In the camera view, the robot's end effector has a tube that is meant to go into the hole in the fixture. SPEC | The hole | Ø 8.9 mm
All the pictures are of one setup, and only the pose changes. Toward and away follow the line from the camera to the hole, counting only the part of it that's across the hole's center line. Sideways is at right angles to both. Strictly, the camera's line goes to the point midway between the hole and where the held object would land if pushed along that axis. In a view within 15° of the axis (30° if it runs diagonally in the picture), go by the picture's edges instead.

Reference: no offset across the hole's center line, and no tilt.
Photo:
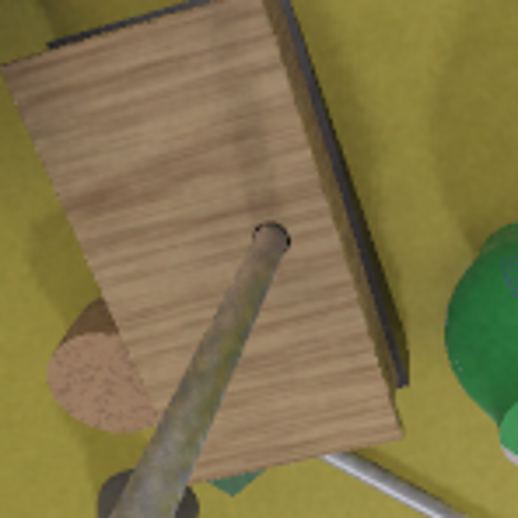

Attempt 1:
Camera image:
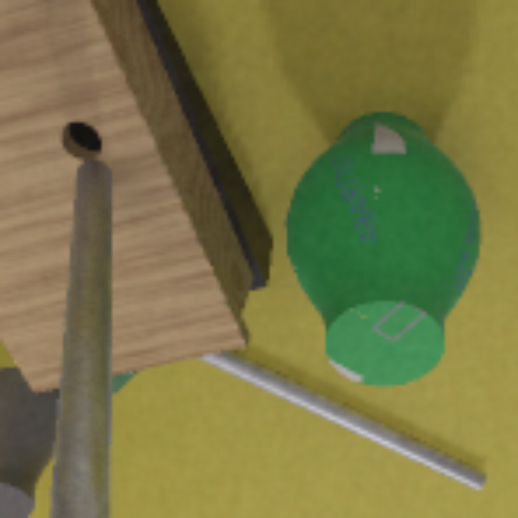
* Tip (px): (94, 175)
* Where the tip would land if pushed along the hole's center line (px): (98, 169)

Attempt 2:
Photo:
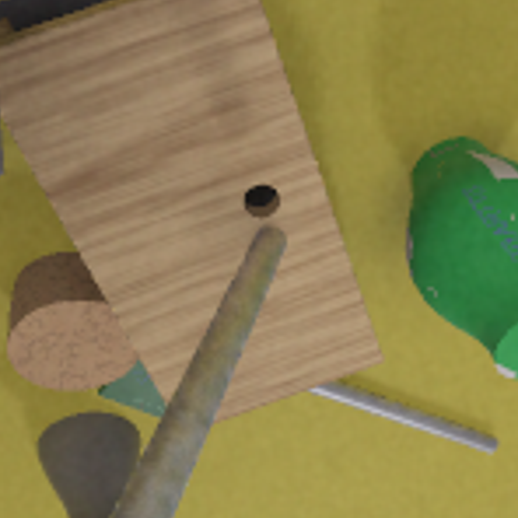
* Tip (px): (271, 240)
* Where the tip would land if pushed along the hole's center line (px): (263, 216)

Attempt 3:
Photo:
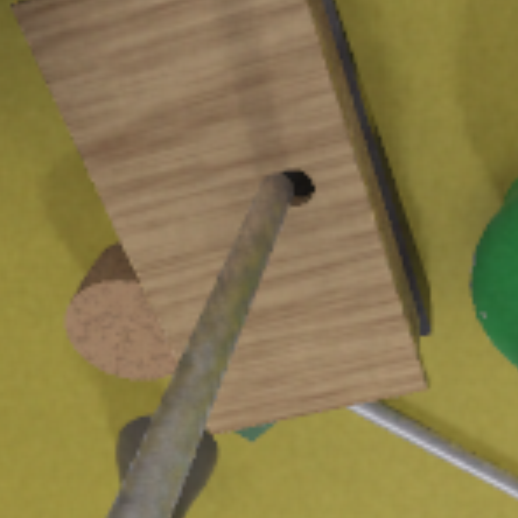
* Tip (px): (277, 189)
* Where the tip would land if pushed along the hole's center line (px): (277, 188)
